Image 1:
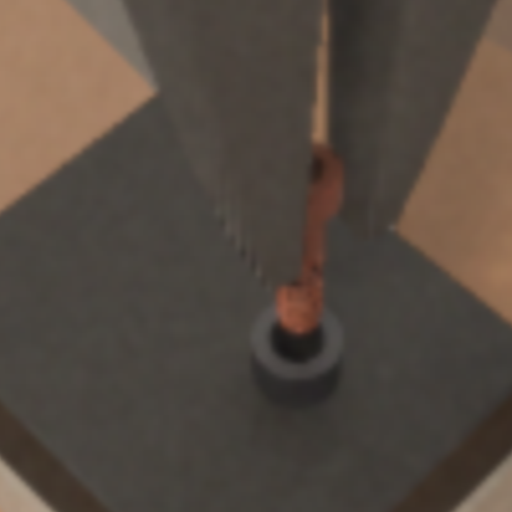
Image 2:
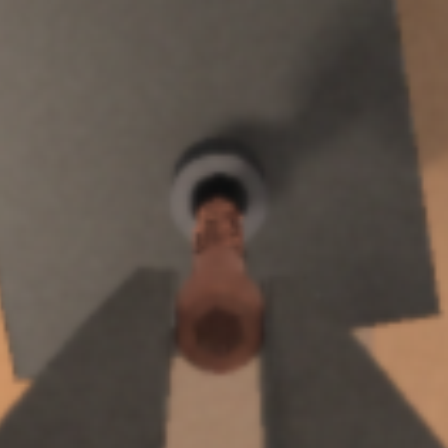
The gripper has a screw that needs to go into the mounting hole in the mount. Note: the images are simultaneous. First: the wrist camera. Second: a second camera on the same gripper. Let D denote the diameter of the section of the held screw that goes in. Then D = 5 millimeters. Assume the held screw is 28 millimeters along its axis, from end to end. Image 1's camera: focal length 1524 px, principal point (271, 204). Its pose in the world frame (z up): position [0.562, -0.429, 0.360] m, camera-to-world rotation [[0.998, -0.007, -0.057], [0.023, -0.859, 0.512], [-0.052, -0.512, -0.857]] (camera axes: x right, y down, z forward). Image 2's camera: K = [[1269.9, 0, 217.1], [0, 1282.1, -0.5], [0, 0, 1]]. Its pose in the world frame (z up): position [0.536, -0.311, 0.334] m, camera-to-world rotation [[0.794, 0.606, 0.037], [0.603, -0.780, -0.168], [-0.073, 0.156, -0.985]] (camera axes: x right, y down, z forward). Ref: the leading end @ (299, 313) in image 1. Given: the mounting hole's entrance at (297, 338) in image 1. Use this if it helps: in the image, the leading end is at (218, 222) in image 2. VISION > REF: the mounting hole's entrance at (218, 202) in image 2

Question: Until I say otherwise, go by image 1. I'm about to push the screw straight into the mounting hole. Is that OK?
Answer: Yes. It's lined up and straight, so push it straight in.
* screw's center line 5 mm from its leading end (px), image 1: (300, 290)
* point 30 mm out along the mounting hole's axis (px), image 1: (301, 191)
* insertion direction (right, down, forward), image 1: [0.00, 0.56, 0.83]
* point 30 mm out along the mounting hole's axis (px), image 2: (219, 308)
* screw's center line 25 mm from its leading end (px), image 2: (219, 316)
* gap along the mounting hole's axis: 6.2 mm
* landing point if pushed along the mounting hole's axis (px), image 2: (218, 204)
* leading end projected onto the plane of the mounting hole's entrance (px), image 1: (298, 340)
